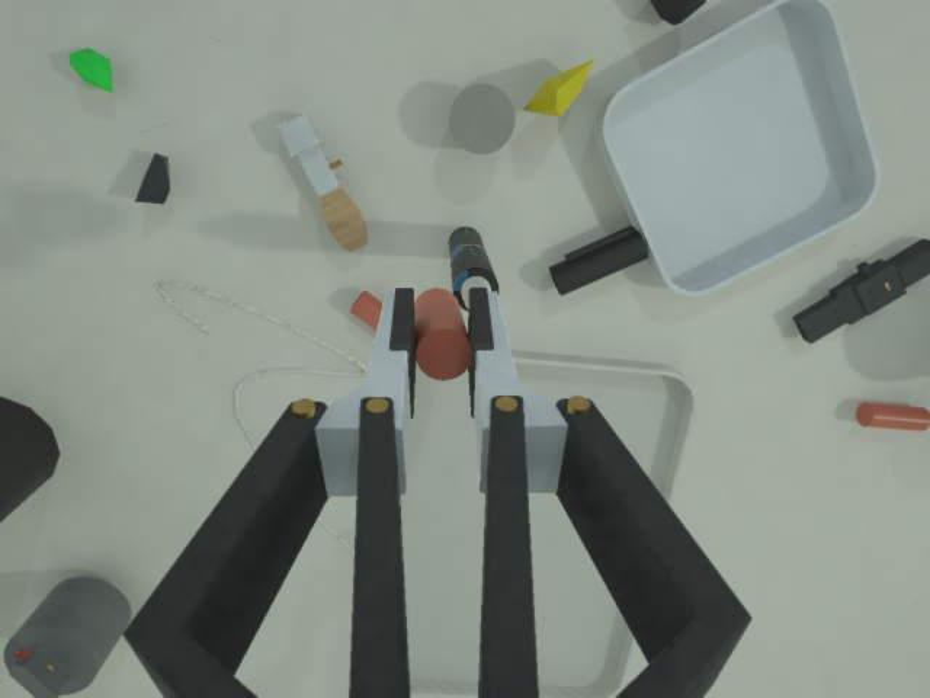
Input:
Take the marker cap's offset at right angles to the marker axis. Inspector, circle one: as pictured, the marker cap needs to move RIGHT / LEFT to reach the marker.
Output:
Right
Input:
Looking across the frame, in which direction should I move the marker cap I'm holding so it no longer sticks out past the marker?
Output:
To the right.
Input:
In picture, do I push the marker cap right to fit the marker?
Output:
Yes
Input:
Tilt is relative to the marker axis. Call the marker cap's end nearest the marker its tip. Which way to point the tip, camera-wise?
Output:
Away from the camera.
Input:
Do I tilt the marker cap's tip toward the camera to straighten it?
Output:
No.
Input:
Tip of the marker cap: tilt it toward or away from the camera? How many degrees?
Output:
Away, 3°
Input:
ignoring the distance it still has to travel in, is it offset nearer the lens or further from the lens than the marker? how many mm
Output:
nearer the lens, 5 mm
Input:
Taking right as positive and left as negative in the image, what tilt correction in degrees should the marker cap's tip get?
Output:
3°
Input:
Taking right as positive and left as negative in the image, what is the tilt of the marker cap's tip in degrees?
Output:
-3°
